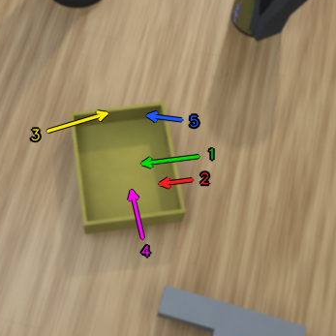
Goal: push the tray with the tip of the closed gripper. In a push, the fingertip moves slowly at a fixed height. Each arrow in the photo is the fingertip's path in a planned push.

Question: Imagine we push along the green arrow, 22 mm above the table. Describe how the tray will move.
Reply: It slides along with almost no turn.
